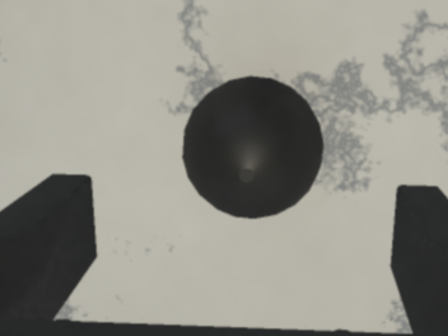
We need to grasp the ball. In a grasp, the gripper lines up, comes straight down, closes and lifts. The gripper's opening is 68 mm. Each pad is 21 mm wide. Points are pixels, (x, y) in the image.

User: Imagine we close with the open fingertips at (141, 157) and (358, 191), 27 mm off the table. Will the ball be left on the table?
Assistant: No
